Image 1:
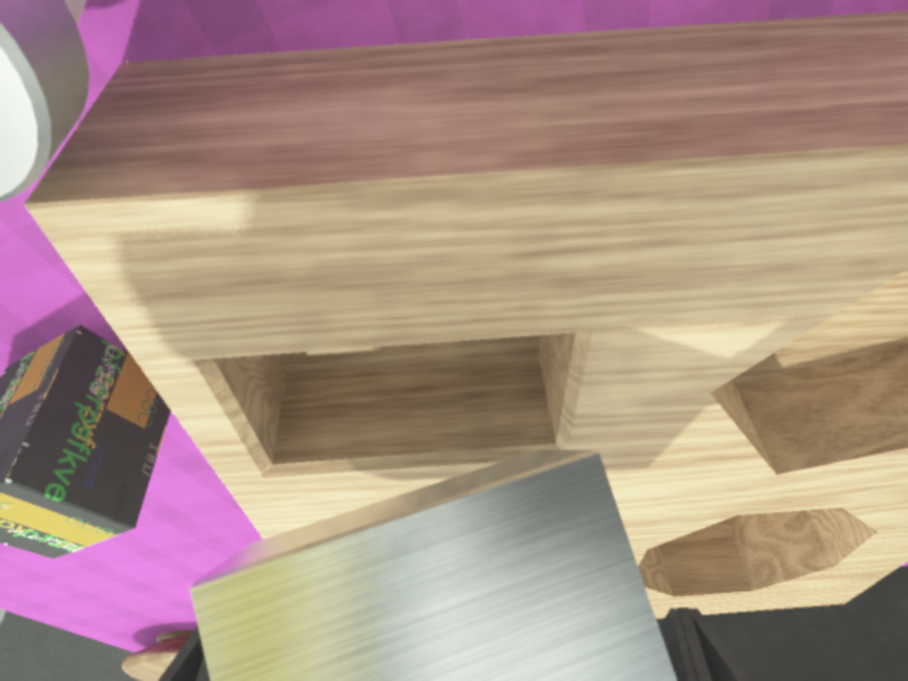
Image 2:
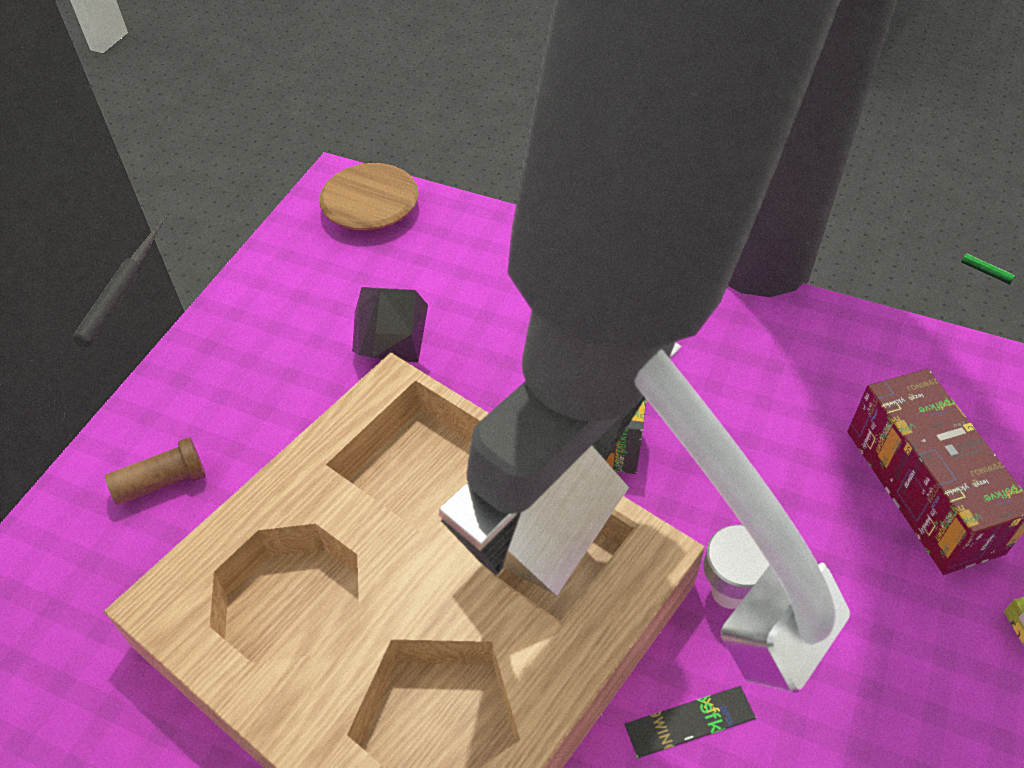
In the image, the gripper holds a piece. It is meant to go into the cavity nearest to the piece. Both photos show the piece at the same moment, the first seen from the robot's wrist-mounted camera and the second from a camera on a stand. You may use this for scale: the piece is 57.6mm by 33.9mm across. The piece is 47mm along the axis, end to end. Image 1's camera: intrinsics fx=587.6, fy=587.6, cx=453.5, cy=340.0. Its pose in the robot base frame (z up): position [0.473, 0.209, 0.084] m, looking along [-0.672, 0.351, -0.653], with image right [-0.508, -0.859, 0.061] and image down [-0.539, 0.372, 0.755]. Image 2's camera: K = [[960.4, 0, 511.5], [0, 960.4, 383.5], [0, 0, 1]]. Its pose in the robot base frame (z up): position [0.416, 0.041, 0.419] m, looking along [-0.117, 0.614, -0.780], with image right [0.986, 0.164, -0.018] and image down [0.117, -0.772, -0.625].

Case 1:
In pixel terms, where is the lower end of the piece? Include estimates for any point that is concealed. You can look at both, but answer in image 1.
[402, 501]

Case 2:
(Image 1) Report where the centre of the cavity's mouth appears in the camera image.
[405, 415]

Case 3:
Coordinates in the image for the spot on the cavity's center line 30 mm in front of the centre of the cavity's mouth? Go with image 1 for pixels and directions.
[407, 583]

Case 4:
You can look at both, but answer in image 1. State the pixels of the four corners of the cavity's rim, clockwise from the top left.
[209, 366], [578, 340], [557, 452], [270, 473]

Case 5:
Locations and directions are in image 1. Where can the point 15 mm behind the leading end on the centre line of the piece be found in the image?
[428, 593]

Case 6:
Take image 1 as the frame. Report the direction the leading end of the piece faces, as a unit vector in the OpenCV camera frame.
[-0.29, -0.94, 0.15]

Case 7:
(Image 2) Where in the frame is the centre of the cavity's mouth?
[567, 550]

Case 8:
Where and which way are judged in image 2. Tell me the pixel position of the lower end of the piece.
[569, 530]

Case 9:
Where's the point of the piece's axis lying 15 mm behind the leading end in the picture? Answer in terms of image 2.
[551, 512]

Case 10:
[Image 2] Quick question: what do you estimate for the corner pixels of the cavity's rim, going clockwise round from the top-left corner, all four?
[573, 487], [634, 526], [560, 619], [497, 575]

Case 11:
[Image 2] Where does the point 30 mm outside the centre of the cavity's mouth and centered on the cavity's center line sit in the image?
[569, 516]

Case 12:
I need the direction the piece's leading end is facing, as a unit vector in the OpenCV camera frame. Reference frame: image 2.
[0.56, 0.62, 0.55]

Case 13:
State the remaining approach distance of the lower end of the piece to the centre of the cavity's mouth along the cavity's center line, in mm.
16.9 mm

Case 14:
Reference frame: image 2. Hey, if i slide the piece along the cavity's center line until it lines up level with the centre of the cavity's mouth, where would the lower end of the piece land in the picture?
[568, 549]

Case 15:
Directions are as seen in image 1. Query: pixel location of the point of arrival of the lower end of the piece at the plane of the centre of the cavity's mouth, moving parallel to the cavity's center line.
[401, 415]

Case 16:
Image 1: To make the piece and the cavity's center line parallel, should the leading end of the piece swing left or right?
Right

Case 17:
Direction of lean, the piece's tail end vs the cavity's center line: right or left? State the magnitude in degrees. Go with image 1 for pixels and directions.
16° right

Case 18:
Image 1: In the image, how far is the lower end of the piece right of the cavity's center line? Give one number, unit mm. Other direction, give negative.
-0.7

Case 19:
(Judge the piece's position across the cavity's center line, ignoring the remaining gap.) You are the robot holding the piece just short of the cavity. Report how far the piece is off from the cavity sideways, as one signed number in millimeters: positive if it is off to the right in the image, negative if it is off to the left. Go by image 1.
-0.7 mm

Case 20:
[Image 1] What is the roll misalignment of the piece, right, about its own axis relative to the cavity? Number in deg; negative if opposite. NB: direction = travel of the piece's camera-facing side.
2

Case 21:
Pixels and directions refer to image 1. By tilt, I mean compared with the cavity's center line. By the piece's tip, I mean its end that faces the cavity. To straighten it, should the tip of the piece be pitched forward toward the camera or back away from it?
The tip should be pitched back away from the camera.

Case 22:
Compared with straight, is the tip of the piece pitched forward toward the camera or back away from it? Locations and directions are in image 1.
The tip is pitched forward toward the camera.

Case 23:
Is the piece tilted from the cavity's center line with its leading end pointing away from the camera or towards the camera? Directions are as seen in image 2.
Towards

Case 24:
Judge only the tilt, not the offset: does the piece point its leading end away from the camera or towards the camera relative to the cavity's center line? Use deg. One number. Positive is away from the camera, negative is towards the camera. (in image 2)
-6
